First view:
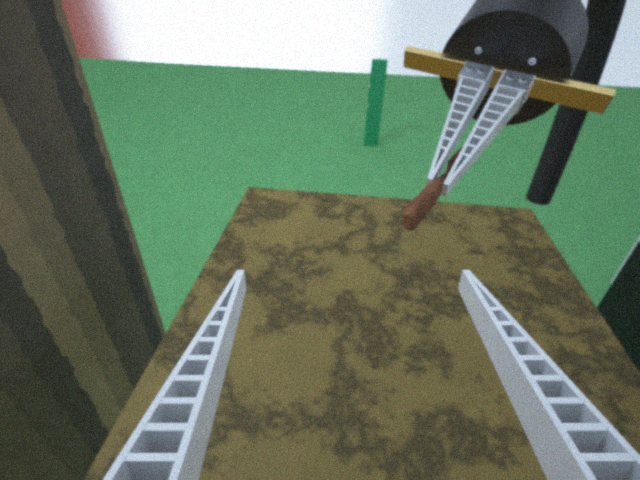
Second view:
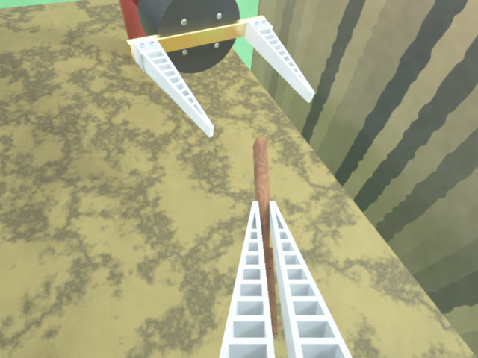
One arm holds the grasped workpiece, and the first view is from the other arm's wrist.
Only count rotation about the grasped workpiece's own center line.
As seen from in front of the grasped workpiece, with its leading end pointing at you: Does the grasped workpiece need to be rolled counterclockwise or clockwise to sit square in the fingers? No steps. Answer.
Clockwise

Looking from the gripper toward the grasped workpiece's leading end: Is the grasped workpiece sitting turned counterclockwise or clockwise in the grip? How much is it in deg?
Clockwise, 10°

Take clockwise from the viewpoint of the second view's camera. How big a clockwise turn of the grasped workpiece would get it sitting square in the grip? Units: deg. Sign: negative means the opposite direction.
-10

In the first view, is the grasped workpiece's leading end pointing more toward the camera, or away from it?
Toward
